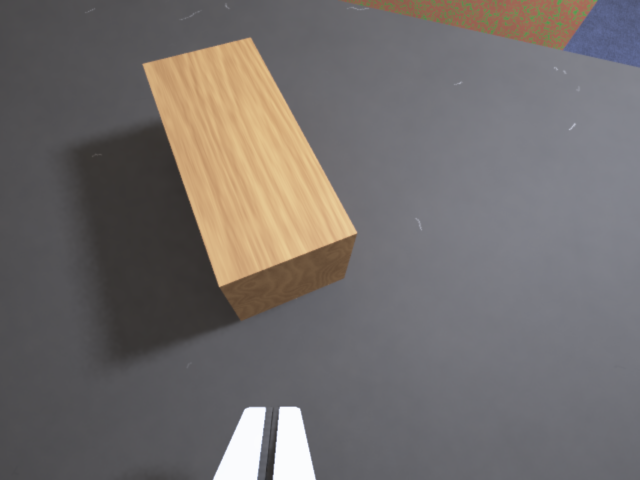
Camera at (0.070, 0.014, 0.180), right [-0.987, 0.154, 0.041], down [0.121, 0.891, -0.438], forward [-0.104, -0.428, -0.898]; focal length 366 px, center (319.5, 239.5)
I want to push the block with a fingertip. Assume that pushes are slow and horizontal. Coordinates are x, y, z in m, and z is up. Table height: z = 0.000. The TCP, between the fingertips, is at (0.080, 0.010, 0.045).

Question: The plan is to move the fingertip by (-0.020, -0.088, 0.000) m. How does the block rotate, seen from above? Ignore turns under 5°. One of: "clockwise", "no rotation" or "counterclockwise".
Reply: counterclockwise

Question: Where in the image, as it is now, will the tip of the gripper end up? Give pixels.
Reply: (299, 184)

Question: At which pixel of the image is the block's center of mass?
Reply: (246, 174)

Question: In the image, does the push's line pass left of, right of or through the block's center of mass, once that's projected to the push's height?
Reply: Right of it
